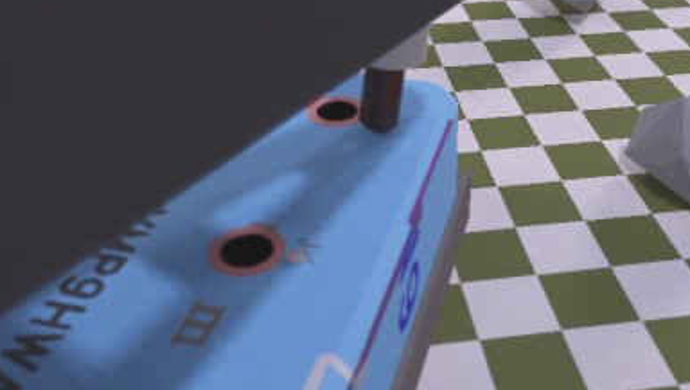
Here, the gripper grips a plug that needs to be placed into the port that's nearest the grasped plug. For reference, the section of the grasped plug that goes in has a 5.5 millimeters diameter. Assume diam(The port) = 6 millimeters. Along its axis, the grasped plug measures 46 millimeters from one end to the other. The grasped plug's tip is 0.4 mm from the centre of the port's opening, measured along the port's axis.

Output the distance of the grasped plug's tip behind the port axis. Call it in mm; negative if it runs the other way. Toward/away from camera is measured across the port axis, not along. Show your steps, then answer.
Tip at [377, 125], port at [337, 111]
Gap along the axis ≈ 0.4 mm
Pushed straight in, it lands at [377, 128]
Its miss has a component of 18.1 px toward the viewer
Scale that way ≈ 3.62 px/mm
Offset = 18.1 / 3.62 = 5.0 mm
Answer: -5.0
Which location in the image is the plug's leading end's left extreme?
[363, 124]
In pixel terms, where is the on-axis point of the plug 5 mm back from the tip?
[382, 93]
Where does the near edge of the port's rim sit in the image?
[336, 121]
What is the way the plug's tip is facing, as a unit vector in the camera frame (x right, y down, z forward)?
[-0.12, 0.94, 0.32]
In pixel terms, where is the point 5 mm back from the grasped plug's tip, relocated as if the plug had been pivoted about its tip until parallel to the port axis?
[377, 93]
